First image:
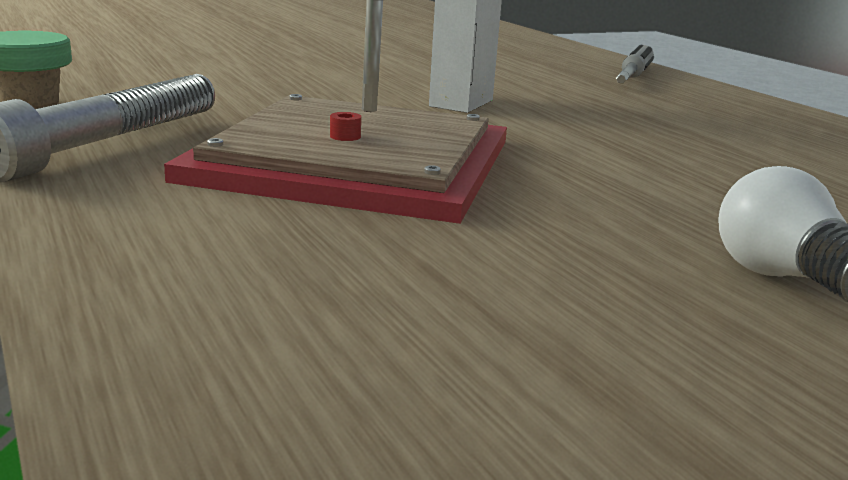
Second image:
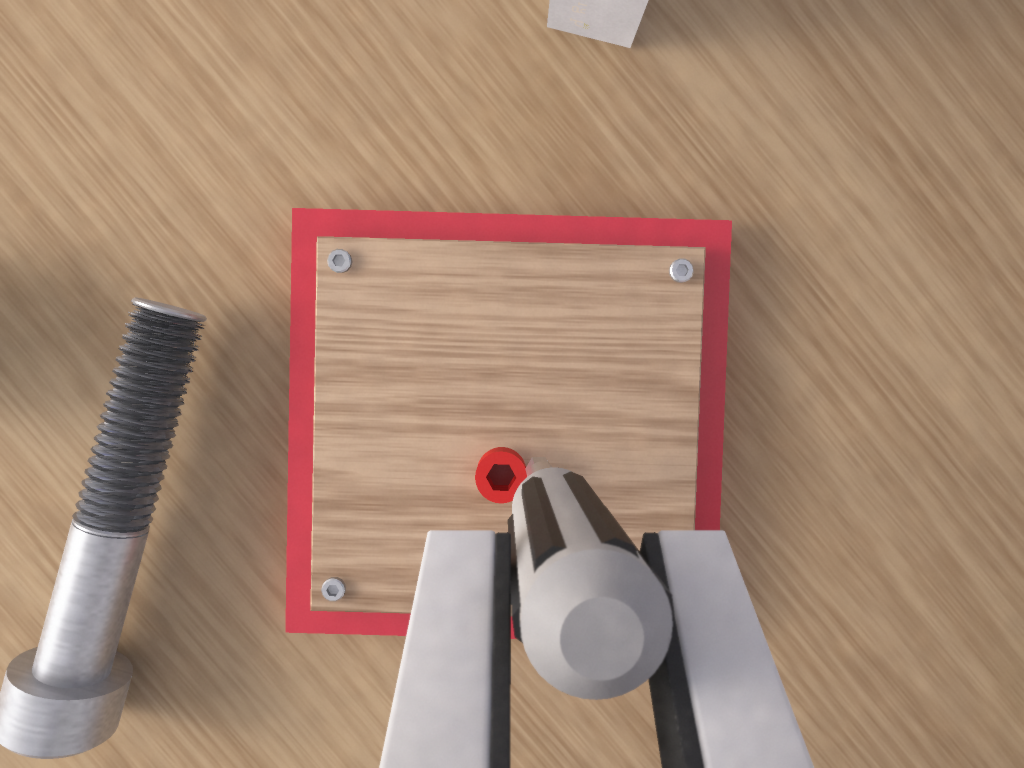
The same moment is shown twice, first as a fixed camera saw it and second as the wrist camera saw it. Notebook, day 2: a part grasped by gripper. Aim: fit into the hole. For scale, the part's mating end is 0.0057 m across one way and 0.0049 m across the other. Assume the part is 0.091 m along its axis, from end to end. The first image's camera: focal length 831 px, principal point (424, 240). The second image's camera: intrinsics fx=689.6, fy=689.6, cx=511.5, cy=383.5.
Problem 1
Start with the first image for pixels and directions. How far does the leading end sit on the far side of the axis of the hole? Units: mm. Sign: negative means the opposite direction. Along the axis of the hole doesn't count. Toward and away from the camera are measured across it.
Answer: 0.1

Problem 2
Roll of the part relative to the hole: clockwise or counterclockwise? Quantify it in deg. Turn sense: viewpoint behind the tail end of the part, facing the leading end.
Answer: counterclockwise, 2°

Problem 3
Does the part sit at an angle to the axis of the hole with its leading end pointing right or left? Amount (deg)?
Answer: left, 1°

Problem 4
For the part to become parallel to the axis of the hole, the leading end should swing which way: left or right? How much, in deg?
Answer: right, 1°

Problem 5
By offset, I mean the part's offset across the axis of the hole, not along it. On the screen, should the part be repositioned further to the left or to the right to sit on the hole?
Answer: It should be repositioned further to the left.

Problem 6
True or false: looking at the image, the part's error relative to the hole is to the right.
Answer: True

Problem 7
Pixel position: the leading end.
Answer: (369, 110)

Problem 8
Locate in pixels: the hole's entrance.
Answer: (345, 115)

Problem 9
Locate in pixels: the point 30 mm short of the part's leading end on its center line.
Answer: (373, 25)

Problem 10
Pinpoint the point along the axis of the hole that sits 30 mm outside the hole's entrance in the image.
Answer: (347, 30)

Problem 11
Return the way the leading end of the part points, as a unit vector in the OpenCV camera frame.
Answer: [-0.07, 0.92, 0.38]

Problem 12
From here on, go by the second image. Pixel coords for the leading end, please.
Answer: (538, 468)

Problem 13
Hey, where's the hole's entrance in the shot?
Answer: (501, 477)

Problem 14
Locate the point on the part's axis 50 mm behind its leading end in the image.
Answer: (558, 521)

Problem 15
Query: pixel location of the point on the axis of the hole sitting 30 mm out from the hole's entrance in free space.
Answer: (498, 507)

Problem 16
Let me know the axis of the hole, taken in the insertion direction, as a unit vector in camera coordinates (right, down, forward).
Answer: [0.00, -0.04, 1.00]

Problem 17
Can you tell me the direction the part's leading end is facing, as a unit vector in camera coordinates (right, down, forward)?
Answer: [-0.02, -0.03, 1.00]

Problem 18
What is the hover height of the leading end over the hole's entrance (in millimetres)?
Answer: 2.1 mm

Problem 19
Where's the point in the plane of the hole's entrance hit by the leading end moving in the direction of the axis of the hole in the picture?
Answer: (538, 466)

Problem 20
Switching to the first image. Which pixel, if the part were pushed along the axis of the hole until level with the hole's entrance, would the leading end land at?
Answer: (369, 116)

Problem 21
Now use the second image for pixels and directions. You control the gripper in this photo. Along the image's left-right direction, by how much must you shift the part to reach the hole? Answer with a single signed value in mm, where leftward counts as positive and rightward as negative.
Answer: +8.0 mm
